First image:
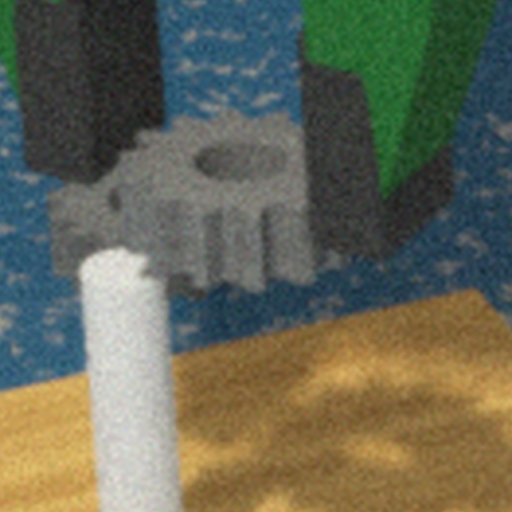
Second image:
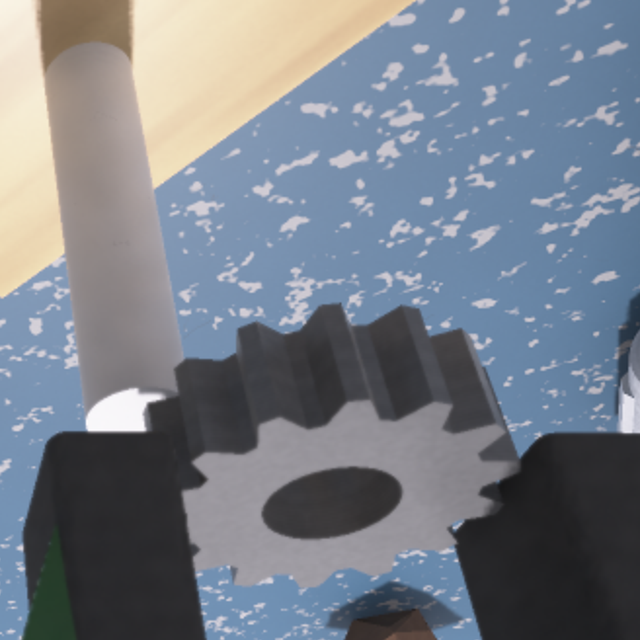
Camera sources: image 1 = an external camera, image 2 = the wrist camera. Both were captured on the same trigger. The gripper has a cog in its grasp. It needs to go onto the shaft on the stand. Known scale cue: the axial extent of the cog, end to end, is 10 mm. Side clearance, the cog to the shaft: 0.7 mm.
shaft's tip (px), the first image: (122, 269)
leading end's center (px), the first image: (244, 235)
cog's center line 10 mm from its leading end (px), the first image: (240, 161)
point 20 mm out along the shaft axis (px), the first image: (111, 126)
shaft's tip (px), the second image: (139, 418)
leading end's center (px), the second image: (307, 412)
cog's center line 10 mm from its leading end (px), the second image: (331, 504)
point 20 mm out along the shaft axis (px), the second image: (167, 600)
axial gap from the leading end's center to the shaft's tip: 5 mm
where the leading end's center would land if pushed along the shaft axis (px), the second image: (297, 373)
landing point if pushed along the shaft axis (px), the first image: (246, 267)
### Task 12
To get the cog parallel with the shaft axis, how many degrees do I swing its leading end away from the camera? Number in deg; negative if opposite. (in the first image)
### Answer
+2
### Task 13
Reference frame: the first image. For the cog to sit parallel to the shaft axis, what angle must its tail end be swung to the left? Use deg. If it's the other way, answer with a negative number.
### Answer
+1
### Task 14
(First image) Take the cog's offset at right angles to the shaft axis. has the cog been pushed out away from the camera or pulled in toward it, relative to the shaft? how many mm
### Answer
pulled in toward the camera, 1 mm
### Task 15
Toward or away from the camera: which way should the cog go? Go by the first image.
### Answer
Away from the camera
